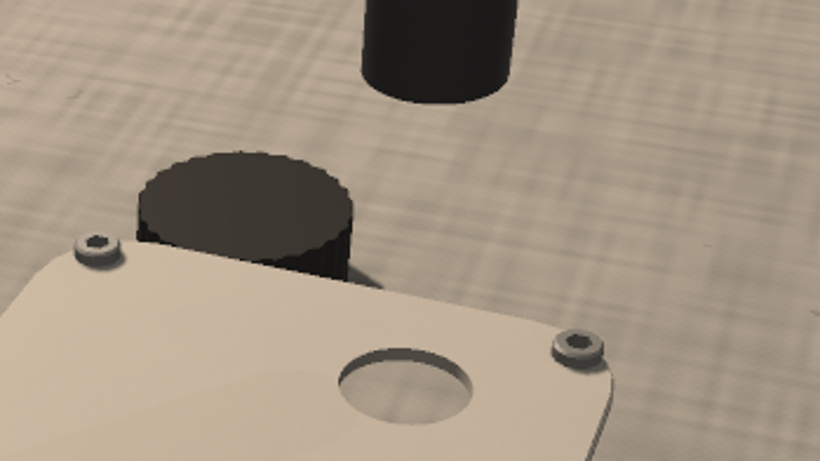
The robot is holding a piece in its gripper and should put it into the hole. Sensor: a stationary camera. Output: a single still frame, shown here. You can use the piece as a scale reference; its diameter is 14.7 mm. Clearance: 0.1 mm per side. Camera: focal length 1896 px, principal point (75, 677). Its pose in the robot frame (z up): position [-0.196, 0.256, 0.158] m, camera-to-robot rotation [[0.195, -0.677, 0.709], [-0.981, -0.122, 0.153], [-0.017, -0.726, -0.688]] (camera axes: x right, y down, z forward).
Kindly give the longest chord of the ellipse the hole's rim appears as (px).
135 px

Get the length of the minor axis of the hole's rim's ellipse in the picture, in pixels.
76 px

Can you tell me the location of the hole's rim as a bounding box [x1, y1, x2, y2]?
[338, 348, 472, 425]

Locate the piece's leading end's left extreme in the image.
(361, 67)

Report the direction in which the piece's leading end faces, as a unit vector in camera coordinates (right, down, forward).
[0.04, 0.73, 0.69]

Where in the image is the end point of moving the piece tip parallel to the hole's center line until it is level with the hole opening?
(399, 368)

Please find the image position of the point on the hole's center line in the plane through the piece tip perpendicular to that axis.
(442, 85)

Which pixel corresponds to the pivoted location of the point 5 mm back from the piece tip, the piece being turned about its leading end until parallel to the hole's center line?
(440, 22)

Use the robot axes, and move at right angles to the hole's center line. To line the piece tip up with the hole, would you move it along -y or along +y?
-y

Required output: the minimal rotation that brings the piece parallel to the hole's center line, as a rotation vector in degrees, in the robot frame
[1, 0, 0]

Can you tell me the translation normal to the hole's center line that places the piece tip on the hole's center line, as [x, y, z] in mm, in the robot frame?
[-3.2, -1.0, 0.0]

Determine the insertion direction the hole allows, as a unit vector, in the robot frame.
[0.00, 0.00, -1.00]
